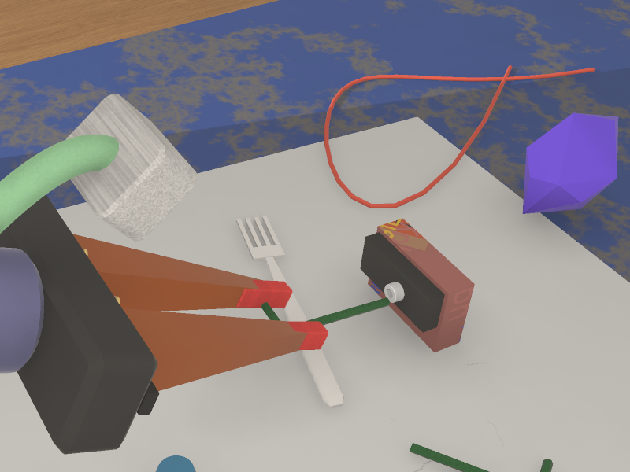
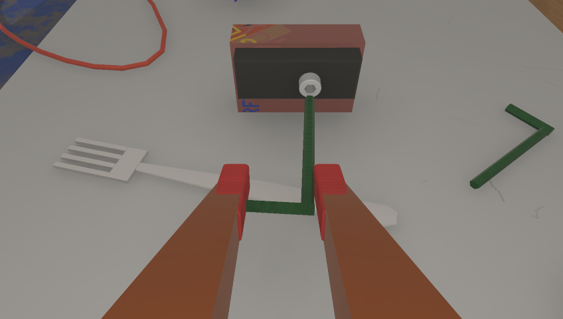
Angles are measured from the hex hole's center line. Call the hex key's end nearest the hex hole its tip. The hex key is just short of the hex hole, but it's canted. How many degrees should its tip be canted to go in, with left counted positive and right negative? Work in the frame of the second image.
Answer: +4°
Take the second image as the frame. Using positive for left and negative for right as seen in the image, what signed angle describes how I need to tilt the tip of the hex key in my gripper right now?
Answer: 4°
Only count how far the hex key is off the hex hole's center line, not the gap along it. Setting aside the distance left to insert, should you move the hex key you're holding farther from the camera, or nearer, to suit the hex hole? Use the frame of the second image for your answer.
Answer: Nearer
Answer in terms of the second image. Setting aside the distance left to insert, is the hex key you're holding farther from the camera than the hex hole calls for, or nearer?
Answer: Farther
